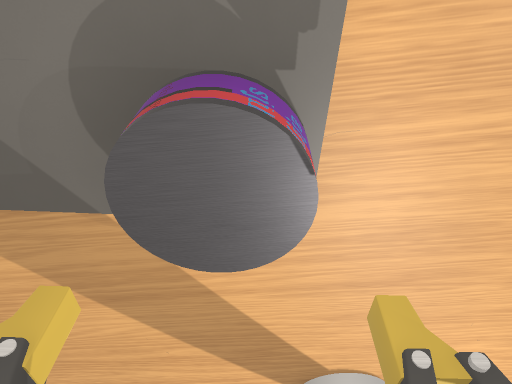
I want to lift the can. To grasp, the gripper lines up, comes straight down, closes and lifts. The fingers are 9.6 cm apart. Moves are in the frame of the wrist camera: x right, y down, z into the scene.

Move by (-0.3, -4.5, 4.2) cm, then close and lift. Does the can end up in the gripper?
Yes.
